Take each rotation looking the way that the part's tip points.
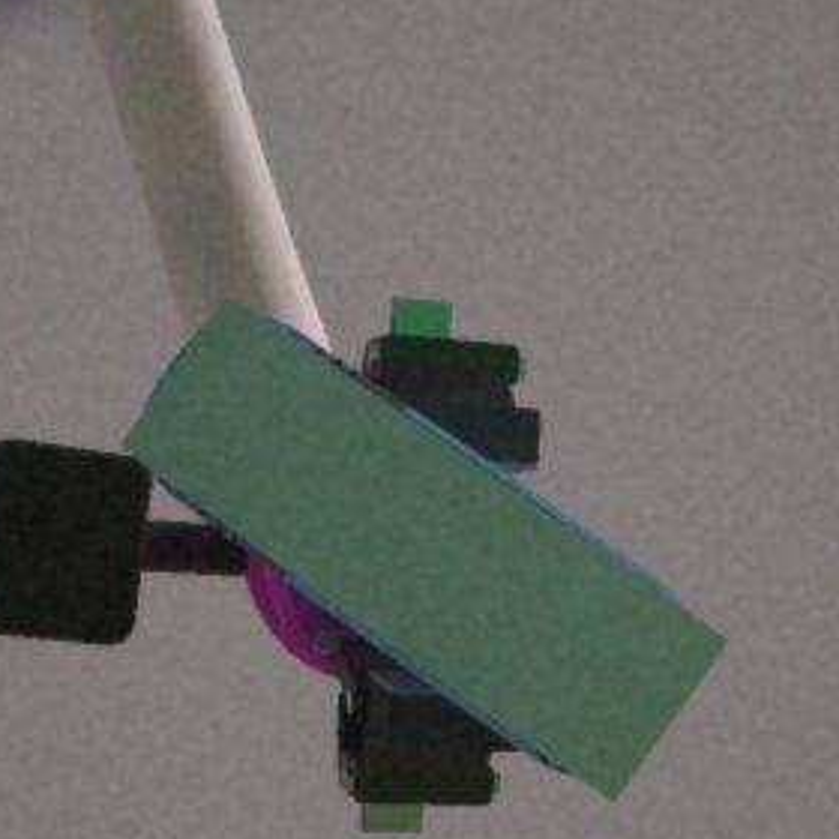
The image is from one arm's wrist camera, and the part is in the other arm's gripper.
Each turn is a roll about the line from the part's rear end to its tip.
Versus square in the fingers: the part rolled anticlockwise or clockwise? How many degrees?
anticlockwise, 32 degrees
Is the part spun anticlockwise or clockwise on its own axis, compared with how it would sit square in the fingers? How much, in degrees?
anticlockwise, 32 degrees
